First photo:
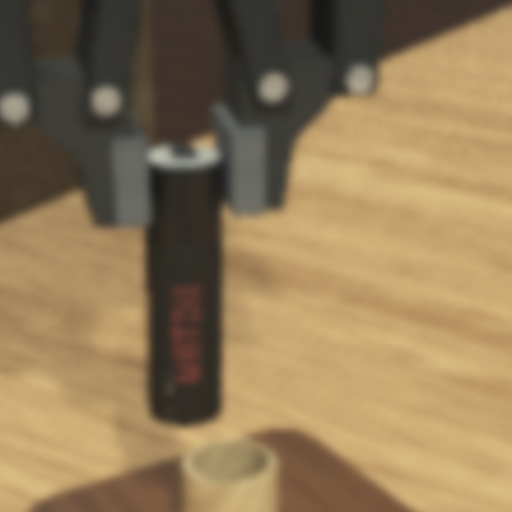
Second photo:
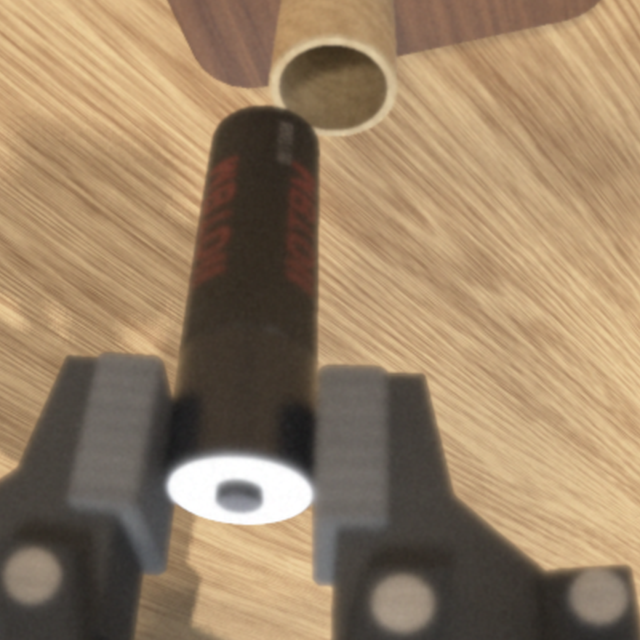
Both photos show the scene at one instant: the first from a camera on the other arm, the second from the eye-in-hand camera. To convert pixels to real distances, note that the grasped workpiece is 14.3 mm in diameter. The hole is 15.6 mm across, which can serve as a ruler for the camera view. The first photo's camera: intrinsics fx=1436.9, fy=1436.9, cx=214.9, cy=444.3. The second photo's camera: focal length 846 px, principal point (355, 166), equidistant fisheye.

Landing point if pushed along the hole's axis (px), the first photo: (187, 467)

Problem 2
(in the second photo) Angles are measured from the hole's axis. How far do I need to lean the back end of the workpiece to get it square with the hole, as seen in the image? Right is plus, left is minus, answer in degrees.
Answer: -2°
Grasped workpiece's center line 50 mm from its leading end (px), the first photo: (183, 155)
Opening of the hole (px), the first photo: (229, 460)
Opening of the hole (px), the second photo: (333, 89)
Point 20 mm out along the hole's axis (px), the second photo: (328, 187)
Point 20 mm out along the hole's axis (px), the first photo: (227, 369)

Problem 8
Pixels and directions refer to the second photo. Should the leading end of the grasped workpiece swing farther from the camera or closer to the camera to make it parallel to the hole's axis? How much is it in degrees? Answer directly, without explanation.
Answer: Closer, 2°

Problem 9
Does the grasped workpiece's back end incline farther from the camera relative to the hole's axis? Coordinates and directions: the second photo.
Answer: No
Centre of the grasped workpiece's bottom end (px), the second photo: (265, 146)
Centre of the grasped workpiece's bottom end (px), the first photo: (185, 412)
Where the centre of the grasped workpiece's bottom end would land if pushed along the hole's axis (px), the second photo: (273, 89)

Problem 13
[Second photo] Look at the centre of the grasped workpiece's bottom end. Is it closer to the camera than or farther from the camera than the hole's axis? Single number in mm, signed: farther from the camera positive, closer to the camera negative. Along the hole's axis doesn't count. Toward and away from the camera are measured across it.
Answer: 1.1

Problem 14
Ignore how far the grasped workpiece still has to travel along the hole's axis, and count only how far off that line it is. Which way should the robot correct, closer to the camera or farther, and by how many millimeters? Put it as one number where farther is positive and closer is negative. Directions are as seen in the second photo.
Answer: -1.1 mm
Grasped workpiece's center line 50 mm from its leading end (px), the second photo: (239, 493)

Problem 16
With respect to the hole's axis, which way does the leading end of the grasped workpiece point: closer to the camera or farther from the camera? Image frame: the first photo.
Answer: Closer

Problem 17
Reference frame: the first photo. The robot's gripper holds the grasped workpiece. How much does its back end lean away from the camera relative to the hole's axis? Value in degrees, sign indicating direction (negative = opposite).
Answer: 2
